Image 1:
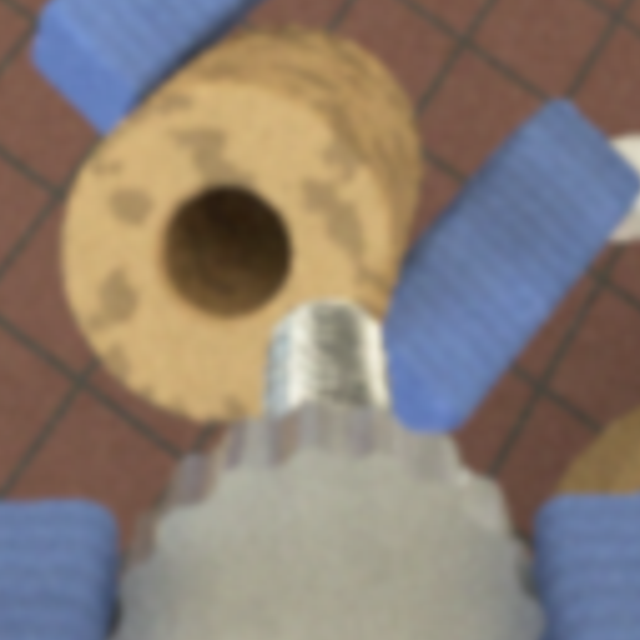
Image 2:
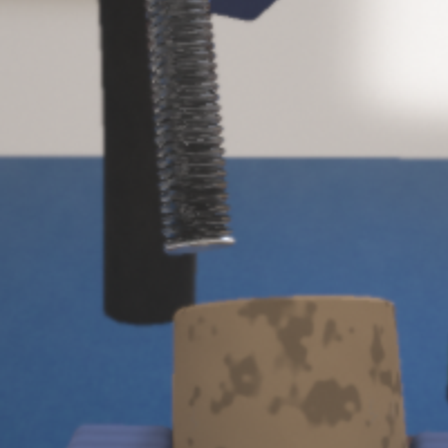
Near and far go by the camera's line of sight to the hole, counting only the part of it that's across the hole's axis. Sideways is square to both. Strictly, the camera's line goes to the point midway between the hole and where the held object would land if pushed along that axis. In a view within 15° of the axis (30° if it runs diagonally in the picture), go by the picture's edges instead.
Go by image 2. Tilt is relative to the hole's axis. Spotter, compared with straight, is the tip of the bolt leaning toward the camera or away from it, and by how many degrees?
Away from the camera, 4°
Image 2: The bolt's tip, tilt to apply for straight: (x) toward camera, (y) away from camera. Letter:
x
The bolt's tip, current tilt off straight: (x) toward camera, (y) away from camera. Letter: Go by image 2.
y
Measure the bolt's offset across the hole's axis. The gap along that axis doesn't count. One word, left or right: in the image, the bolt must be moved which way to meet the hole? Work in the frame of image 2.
right
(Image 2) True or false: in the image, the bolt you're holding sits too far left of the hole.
True
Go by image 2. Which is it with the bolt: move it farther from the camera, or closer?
Move it farther from the camera, 1.4 mm.
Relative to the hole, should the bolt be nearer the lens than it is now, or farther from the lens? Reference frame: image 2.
Farther
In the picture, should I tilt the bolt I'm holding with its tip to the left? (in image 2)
Yes
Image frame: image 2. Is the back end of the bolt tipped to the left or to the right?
left
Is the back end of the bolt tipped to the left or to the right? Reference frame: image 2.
left
